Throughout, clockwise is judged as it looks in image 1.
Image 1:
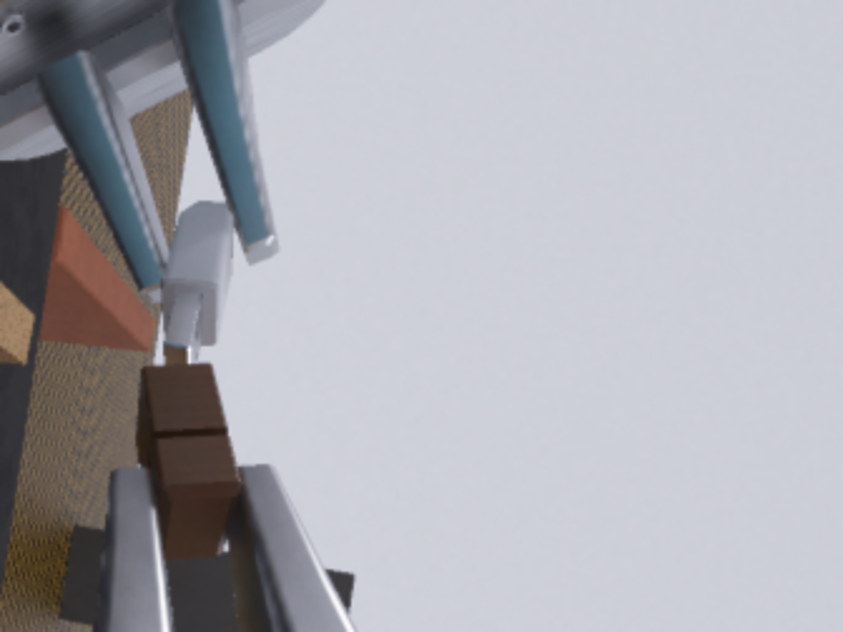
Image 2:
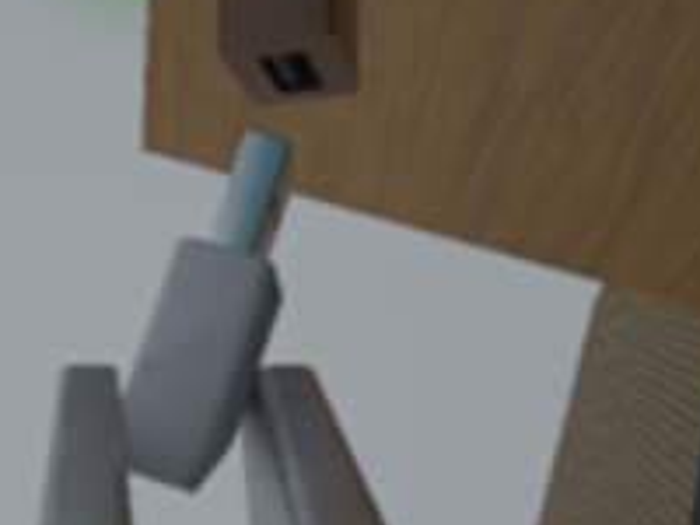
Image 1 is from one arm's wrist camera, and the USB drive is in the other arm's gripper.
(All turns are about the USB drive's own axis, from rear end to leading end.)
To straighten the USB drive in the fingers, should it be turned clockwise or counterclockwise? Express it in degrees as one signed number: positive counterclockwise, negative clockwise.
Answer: +18

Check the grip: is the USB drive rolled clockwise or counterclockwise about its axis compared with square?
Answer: Clockwise
